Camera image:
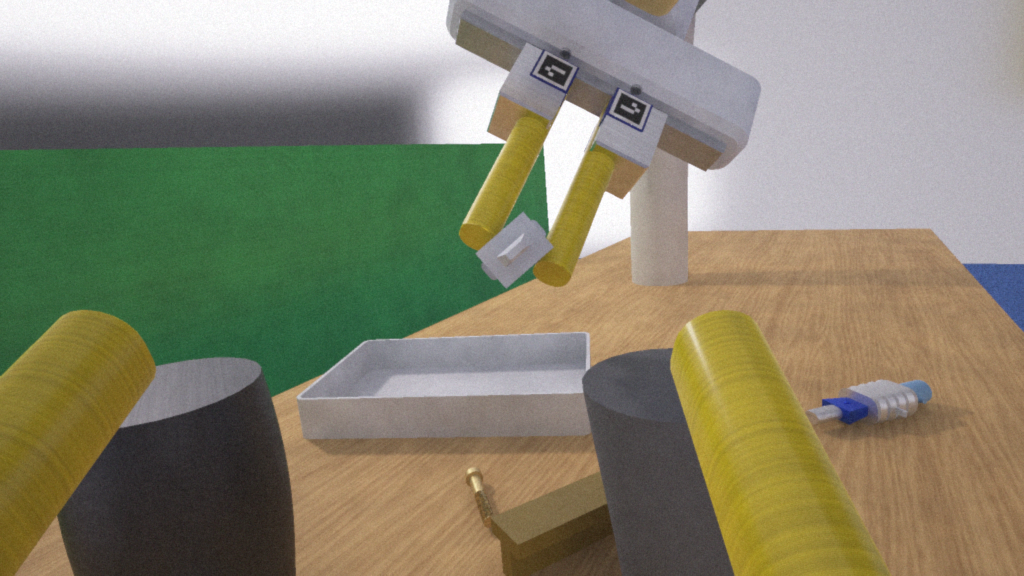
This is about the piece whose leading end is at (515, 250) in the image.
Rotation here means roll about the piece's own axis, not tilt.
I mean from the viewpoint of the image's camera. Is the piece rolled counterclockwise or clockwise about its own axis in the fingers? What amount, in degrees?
23° clockwise
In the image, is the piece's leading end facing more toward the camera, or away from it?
Toward
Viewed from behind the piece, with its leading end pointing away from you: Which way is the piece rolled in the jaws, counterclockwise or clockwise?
Counterclockwise
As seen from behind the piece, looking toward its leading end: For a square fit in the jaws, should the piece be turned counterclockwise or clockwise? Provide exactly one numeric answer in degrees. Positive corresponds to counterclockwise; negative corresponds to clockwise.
-23
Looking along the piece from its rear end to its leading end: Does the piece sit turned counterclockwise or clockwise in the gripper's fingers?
Counterclockwise
